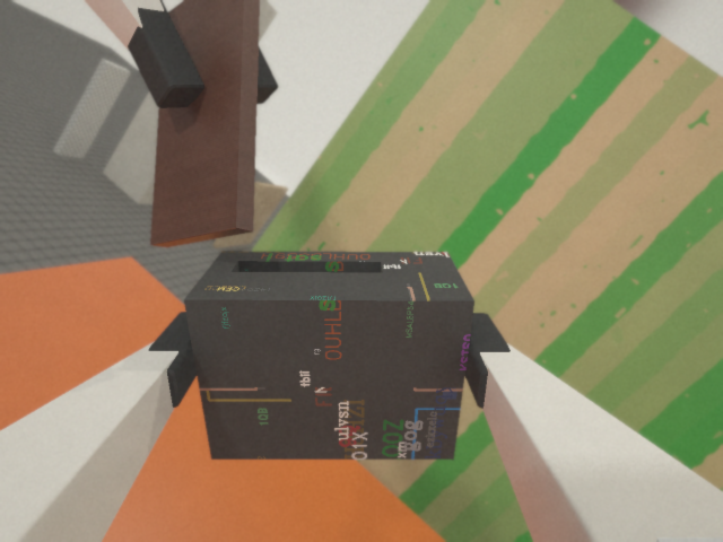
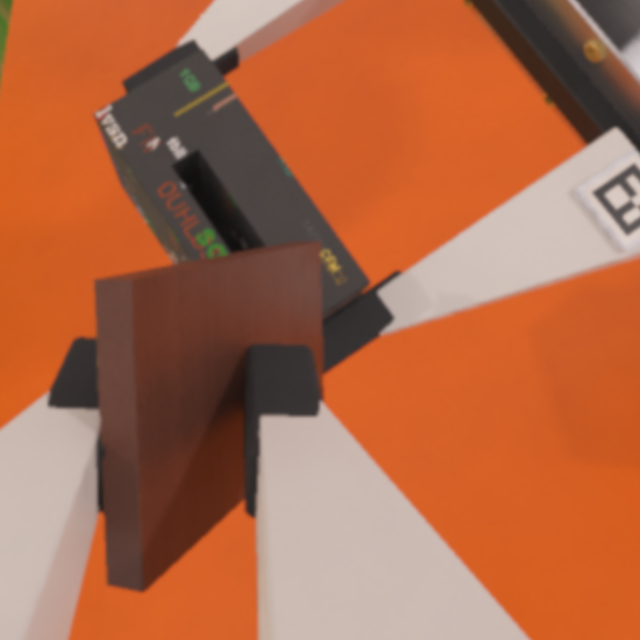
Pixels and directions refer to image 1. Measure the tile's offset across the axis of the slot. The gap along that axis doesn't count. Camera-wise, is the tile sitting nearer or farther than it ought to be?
farther

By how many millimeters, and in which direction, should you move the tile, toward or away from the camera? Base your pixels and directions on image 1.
7 mm toward the camera

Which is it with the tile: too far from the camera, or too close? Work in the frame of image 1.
Too far from the camera, 7 mm.

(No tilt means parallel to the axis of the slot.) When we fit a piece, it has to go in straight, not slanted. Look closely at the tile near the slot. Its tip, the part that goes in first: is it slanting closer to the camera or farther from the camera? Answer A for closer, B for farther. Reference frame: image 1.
A

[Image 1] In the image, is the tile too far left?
Yes

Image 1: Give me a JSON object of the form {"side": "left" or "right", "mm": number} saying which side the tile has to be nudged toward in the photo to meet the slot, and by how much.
{"side": "right", "mm": 26}

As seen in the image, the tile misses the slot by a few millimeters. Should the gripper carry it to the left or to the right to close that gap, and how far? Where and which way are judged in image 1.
To the right, 26 mm

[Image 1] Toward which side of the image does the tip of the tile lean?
Left

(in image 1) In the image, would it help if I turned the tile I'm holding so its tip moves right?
Yes

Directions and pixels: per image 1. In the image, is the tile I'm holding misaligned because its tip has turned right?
No
